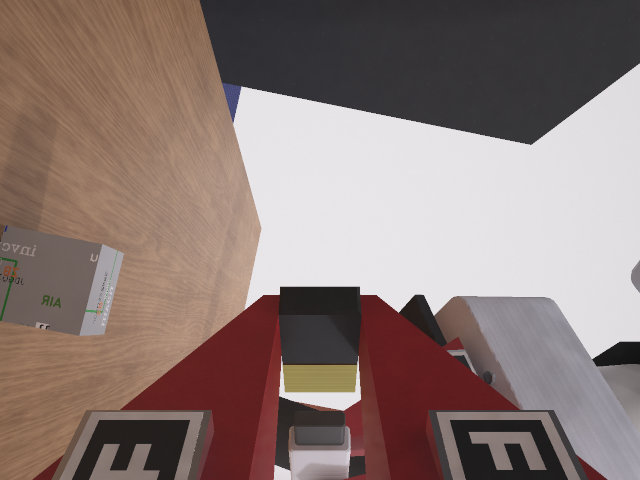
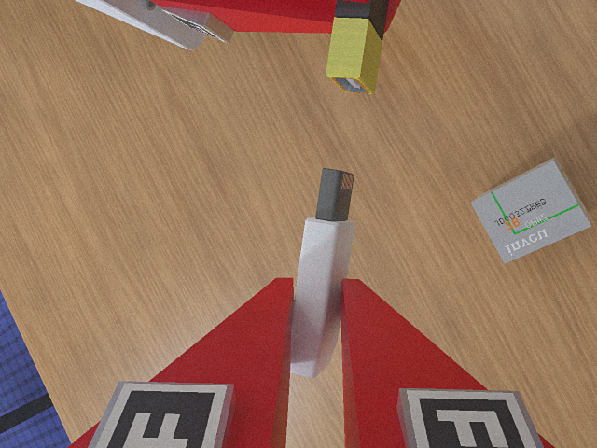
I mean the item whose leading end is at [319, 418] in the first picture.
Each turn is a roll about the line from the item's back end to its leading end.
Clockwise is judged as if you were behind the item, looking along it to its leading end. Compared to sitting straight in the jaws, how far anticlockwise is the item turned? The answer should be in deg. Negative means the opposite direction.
17
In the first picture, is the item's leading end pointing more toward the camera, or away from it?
toward
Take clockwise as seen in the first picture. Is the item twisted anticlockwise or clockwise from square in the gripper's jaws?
clockwise
